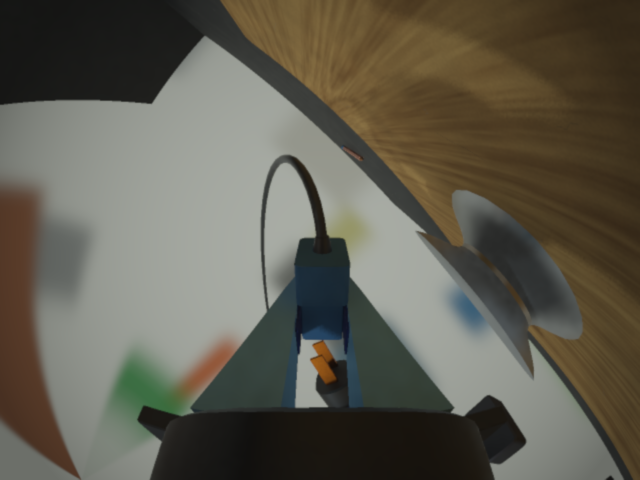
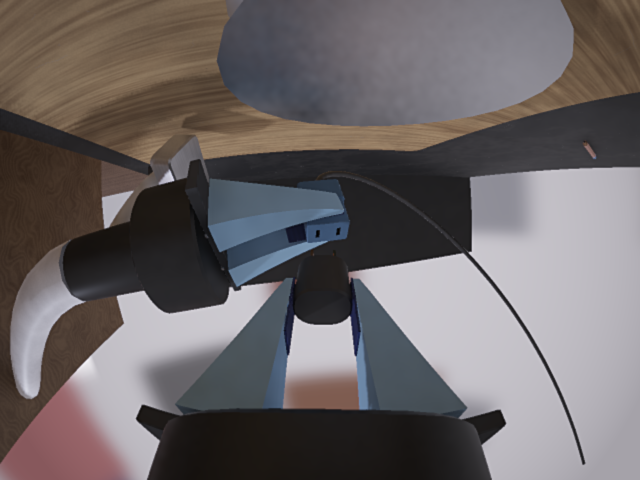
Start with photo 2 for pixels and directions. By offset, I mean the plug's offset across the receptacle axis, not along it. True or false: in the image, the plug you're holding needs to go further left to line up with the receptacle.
False

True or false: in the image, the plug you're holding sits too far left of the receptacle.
True

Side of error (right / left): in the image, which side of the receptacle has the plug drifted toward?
Left

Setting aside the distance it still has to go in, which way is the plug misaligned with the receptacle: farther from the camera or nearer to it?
Farther

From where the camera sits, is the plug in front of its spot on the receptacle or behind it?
behind

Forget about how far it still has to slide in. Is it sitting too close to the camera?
No

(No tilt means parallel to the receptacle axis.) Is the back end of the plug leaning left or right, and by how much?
Left, 6°

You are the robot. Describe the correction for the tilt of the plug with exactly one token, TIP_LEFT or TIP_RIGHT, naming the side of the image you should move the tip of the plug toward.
TIP_LEFT

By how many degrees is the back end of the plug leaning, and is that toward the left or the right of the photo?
6°, toward the left.

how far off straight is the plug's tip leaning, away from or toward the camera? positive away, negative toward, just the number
+29°

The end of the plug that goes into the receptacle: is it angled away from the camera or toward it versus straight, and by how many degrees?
Away from the camera, 29°
